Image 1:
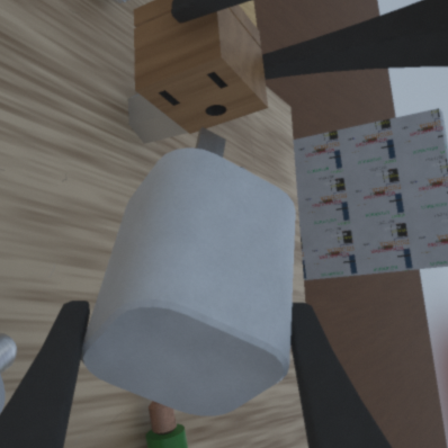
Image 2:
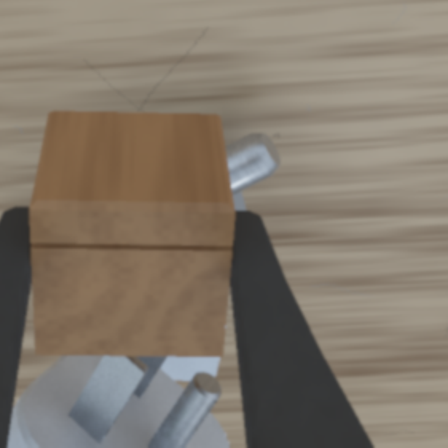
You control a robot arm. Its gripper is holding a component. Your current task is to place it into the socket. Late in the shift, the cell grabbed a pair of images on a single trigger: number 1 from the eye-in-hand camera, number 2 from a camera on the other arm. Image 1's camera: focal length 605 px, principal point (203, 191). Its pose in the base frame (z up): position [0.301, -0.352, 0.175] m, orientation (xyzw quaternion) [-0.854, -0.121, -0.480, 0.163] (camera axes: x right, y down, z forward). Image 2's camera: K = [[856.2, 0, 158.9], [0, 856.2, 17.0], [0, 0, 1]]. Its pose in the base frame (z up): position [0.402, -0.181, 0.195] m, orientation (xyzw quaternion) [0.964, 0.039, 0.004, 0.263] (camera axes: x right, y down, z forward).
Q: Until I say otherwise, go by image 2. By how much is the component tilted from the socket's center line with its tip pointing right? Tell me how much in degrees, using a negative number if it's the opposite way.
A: 24

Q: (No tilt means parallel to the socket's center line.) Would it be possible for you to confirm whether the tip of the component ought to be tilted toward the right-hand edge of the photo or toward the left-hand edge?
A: It ought to be tilted toward the left-hand edge.

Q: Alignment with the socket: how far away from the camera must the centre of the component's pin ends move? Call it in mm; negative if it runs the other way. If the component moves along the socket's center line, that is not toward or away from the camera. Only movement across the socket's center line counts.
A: -2

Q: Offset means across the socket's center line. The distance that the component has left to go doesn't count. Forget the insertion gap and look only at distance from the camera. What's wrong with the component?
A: Too far from the camera.

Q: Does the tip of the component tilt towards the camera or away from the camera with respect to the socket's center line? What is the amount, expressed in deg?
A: away, 2°

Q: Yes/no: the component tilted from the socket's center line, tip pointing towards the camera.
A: no

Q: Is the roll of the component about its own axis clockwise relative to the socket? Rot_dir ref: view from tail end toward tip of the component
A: no

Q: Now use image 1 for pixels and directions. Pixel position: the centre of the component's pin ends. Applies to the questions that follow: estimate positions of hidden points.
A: (217, 161)

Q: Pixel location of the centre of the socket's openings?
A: (204, 99)

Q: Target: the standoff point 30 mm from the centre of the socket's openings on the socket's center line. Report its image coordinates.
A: (212, 218)

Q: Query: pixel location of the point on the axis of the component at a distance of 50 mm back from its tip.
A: (184, 346)

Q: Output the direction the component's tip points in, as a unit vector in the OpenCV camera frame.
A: [0.14, -0.70, 0.71]

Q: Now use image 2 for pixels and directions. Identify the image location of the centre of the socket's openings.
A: (130, 295)

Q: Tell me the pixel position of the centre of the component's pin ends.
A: (177, 356)

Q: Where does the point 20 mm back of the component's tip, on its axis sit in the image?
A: (121, 442)

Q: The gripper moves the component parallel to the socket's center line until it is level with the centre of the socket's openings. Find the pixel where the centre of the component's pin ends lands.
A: (181, 289)

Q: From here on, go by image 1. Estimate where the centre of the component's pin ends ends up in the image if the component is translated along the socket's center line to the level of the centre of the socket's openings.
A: (214, 114)
